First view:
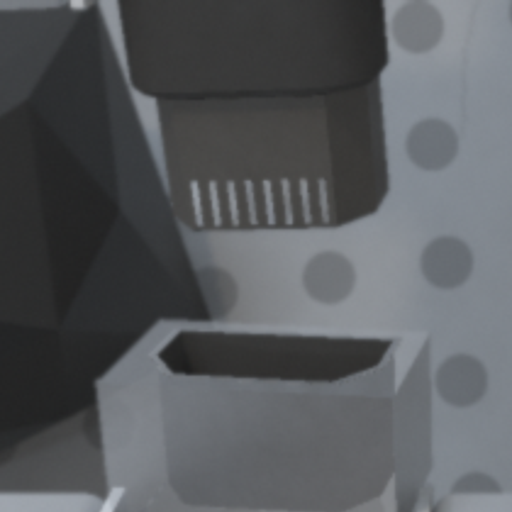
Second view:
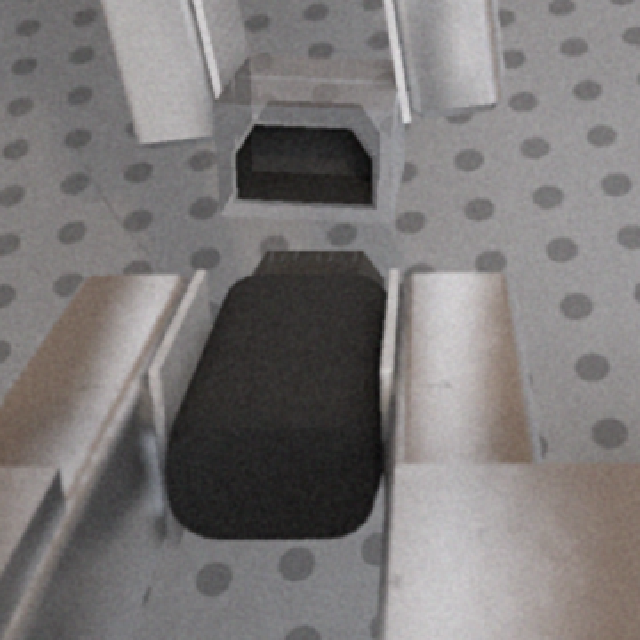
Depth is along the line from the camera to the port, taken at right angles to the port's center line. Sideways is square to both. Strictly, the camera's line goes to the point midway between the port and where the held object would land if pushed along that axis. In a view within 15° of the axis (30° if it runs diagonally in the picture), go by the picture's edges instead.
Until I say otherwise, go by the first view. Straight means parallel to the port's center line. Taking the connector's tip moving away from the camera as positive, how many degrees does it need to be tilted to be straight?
-2°
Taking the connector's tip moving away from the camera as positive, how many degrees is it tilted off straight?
2°
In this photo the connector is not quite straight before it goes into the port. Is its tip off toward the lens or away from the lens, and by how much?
Away from the lens, 2°
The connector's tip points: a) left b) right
b
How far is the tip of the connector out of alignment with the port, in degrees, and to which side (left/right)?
3 degrees, right
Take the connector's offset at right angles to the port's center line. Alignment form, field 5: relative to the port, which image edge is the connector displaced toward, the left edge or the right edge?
Right edge
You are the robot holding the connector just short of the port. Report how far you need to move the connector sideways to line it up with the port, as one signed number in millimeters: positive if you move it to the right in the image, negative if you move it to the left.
-1.3 mm
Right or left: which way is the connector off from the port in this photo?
It's off to the right.
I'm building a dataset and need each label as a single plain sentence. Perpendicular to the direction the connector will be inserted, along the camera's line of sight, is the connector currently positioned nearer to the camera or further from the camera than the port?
It is positioned further from the camera.
